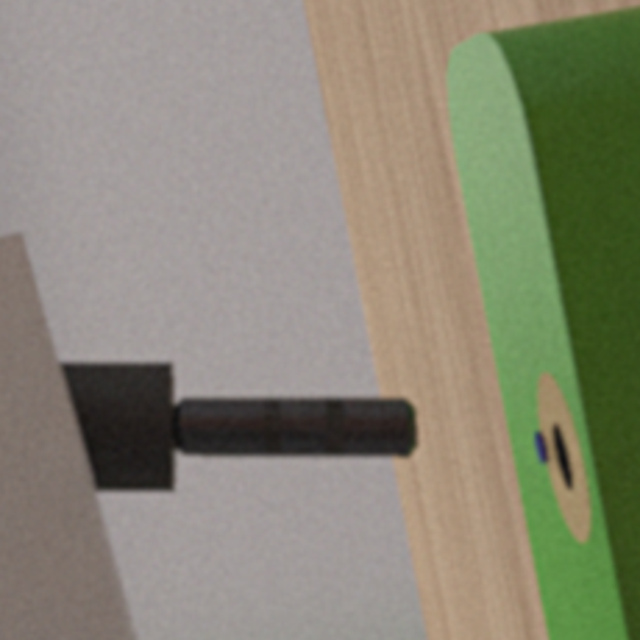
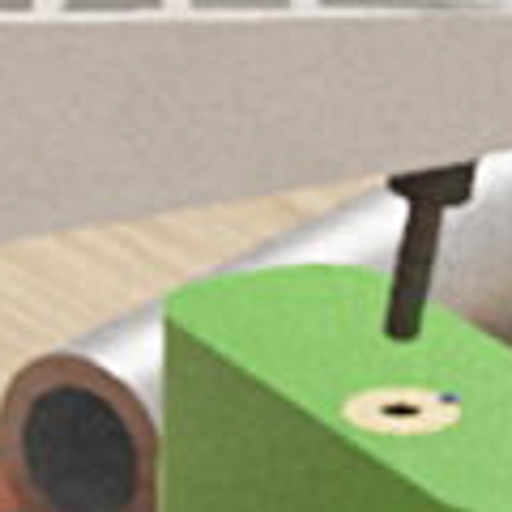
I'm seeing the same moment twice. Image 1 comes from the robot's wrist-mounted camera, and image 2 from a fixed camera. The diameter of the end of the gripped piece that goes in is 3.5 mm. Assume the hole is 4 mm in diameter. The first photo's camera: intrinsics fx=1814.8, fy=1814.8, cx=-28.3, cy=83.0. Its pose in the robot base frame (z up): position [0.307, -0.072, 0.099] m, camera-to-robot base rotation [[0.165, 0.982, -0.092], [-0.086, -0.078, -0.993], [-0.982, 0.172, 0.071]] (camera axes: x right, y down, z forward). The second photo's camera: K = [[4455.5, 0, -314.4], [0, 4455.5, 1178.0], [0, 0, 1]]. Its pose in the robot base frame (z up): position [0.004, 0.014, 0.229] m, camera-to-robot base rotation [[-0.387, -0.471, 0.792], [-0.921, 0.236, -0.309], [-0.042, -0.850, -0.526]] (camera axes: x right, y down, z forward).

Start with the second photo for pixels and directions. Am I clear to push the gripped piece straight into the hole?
No. Tilt the gripped piece's back end 8° left and 6° away from the camera, pivoting on its tip. Move the gripped piece 4.1 mm away from the camera. Then guide it straight in.
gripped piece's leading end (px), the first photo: (416, 427)
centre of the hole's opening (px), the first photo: (563, 456)
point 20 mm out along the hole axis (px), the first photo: (226, 509)
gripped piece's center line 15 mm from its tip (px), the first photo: (156, 426)
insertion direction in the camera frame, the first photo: [0.98, -0.17, -0.07]
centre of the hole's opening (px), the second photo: (400, 411)
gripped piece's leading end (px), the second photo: (399, 337)
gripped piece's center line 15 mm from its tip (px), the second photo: (431, 178)
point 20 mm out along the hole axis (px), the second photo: (410, 192)
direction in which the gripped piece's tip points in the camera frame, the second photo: [-0.08, 0.78, 0.62]
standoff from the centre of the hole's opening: 8.4 mm
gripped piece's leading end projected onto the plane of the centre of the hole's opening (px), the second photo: (395, 428)
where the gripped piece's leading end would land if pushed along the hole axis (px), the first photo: (562, 404)
